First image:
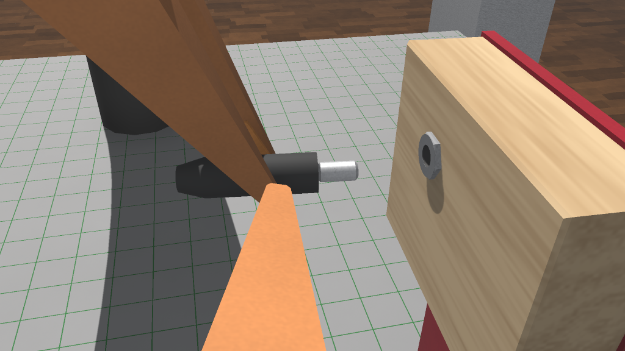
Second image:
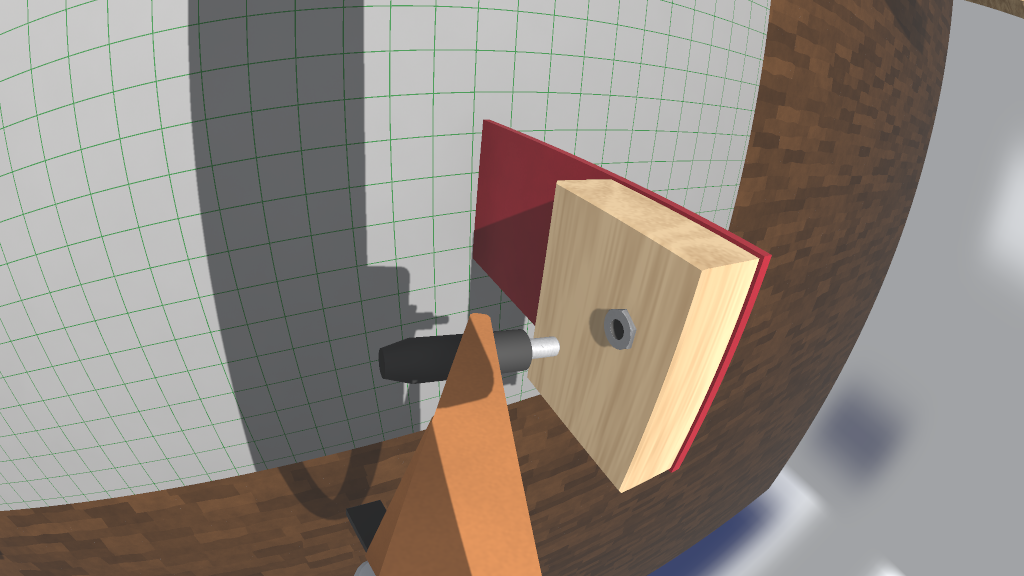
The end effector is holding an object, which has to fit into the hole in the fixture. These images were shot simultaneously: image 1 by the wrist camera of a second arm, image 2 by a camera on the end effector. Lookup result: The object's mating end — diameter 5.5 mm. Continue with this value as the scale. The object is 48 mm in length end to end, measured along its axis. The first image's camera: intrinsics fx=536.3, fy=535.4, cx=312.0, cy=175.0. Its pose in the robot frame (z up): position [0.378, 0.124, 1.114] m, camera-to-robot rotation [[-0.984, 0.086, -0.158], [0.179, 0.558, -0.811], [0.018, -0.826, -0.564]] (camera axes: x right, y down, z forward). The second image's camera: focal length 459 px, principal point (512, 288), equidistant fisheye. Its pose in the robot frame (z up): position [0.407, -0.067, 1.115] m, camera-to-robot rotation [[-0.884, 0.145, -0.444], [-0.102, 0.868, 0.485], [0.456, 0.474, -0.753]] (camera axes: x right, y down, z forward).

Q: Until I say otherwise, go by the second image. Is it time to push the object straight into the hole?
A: Not yet. Swing the object's back end 6° toward the bottom of the picture and 3° away from the viewer, pivoting on its tip. Shift the object 2 mm toward the viewer. Then guide it straight in.
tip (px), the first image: (357, 170)
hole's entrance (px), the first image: (426, 155)
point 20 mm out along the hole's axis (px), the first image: (357, 161)
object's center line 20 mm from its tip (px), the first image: (284, 173)
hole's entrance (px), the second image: (617, 329)
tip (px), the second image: (556, 345)
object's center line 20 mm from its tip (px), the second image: (491, 353)
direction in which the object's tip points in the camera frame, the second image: [0.88, -0.03, 0.47]
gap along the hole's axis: 20 mm
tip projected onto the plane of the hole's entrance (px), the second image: (612, 331)
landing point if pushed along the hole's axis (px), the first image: (428, 164)
